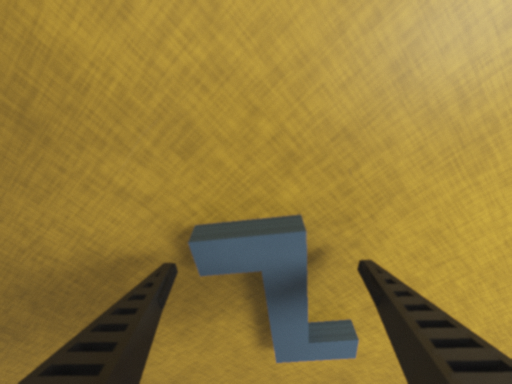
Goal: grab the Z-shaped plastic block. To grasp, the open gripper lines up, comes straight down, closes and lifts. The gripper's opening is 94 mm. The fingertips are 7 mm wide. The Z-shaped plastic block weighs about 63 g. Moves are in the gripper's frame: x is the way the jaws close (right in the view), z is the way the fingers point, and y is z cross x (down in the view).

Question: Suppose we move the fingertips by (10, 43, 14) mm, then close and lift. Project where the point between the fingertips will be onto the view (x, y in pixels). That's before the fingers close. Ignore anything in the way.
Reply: (280, 295)

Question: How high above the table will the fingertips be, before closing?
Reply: 4 mm

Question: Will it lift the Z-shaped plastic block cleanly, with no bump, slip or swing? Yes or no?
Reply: Yes
